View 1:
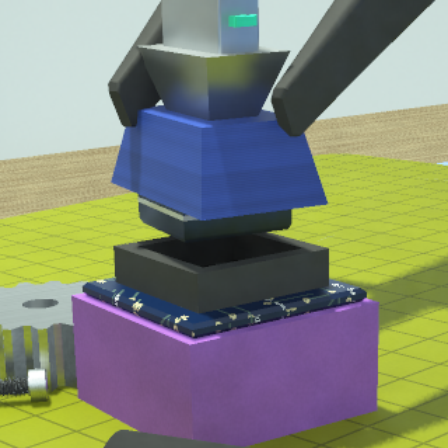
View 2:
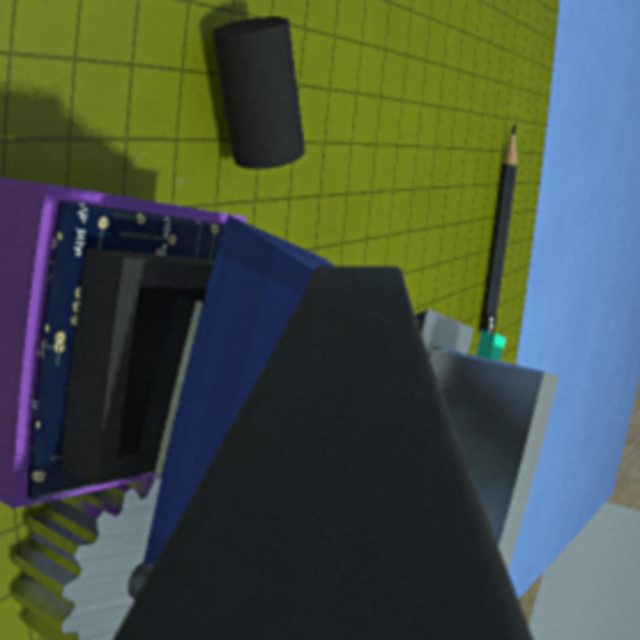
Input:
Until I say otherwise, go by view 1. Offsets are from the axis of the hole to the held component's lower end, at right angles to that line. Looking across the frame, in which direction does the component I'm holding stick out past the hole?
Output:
To the left.
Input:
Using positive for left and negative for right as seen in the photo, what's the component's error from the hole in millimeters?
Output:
+1.1 mm
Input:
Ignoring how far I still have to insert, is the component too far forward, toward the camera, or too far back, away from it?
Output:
It's too far back.
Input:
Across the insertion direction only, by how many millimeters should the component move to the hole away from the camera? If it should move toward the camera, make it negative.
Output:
-1.6 mm
